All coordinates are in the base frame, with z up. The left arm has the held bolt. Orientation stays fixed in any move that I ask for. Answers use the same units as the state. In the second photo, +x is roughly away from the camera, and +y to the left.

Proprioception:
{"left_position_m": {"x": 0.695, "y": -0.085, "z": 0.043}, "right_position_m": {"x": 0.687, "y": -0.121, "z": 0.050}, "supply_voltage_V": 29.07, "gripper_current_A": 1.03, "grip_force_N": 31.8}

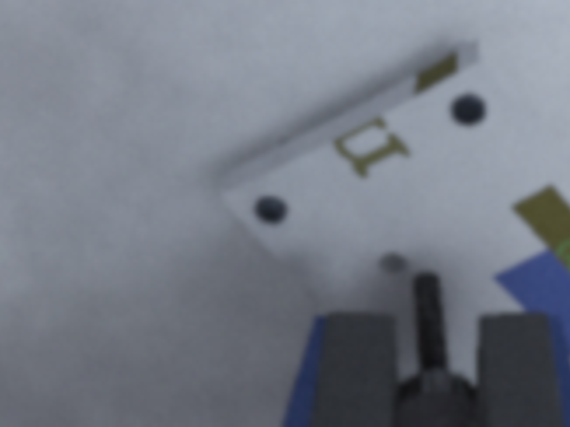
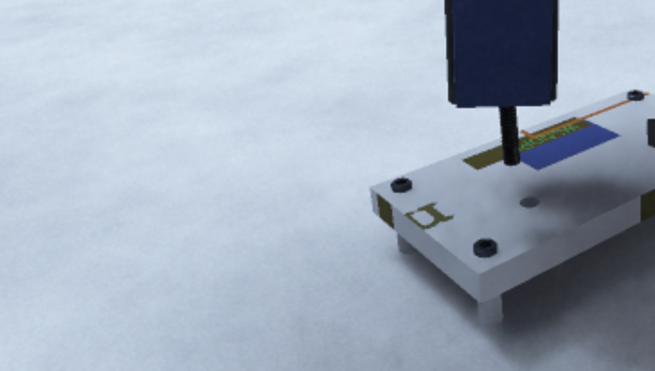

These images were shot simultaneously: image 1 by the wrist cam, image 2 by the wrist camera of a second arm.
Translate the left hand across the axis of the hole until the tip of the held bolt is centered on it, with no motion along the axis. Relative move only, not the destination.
{"x": -0.005, "y": -0.003, "z": 0.000}
